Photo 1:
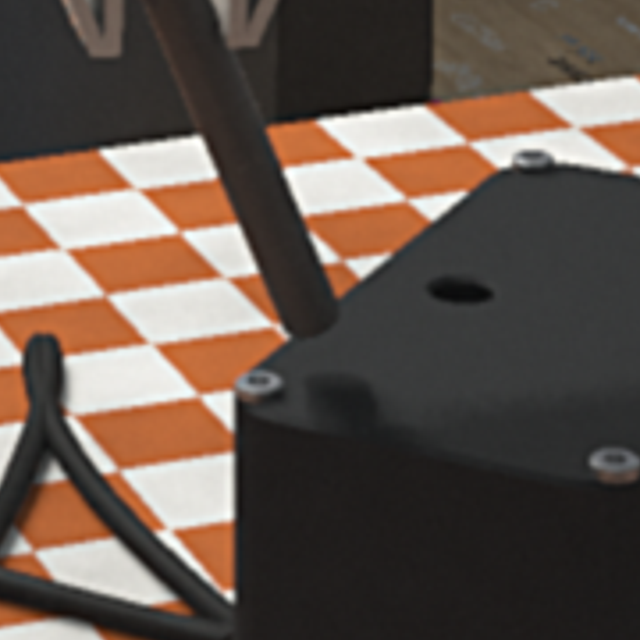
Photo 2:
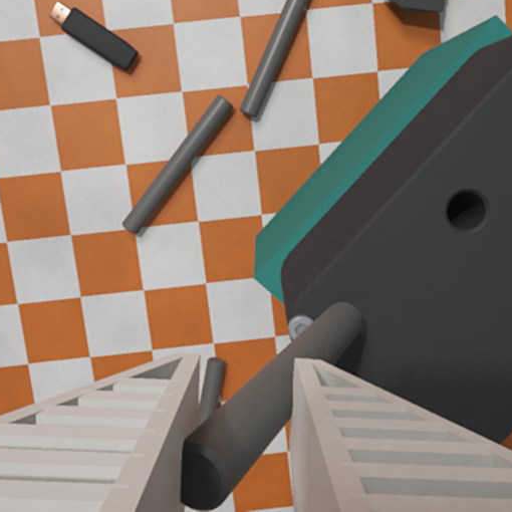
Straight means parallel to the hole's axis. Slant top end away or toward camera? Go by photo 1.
away
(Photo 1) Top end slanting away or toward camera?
toward
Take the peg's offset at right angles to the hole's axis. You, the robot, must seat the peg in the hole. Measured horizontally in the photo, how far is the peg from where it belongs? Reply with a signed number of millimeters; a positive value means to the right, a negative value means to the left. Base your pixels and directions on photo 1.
-20.7 mm
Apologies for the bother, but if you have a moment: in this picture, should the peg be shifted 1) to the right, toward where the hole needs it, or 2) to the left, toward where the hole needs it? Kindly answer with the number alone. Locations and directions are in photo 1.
1
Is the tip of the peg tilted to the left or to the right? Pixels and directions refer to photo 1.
The tip is tilted to the right.
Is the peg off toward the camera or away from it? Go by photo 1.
toward
